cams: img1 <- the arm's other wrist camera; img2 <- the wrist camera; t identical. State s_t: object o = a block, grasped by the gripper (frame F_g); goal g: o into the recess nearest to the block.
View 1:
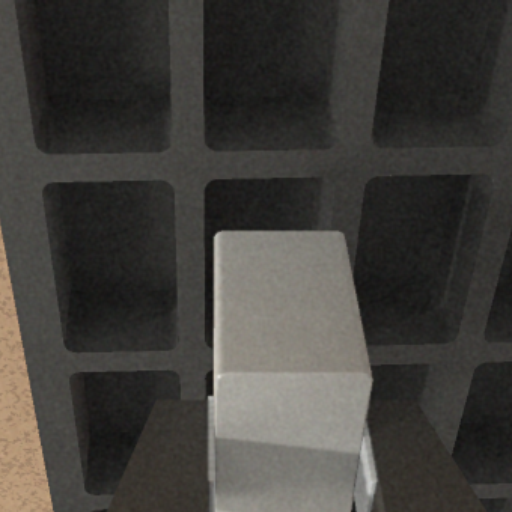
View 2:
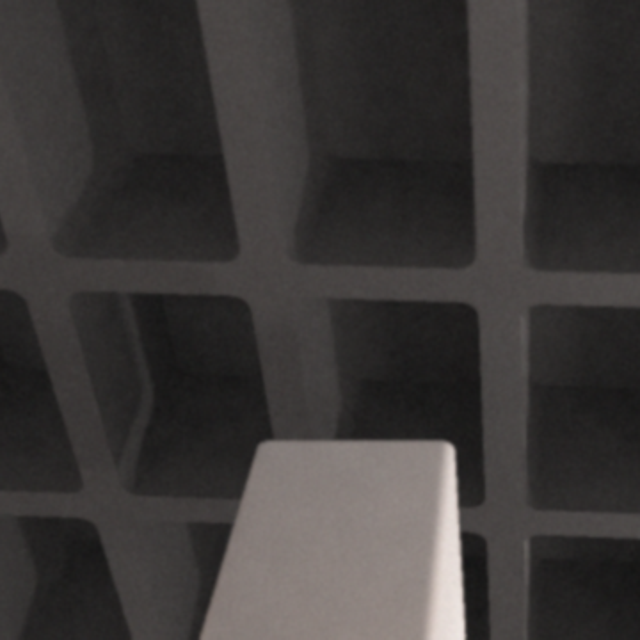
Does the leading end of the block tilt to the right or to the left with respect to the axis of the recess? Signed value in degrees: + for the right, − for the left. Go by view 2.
-2

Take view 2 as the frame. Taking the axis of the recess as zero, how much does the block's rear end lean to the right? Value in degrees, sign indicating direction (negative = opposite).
+2

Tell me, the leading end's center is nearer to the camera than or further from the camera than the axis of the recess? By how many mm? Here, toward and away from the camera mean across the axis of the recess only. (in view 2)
Further, 1.1 mm

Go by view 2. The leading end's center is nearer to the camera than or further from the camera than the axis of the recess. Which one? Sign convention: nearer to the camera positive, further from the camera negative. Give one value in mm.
-1.1

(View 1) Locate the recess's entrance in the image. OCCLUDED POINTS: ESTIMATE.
[265, 269]

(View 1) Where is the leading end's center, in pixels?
[274, 320]

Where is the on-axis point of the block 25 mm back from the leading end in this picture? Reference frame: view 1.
[284, 442]

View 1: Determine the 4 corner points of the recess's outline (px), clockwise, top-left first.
[204, 179], [336, 176], [318, 347], [205, 349]

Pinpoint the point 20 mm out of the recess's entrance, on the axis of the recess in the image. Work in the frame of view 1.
[276, 350]

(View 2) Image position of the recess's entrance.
[394, 409]

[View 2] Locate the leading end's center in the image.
[368, 547]

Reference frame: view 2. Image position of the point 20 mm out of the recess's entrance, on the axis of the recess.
[356, 599]

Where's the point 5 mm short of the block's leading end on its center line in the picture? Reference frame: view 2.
[359, 601]

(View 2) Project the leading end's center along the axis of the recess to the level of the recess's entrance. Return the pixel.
[394, 416]

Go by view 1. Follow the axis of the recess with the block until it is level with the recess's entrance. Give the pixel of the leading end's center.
[266, 263]

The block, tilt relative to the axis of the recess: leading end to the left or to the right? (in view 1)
Right
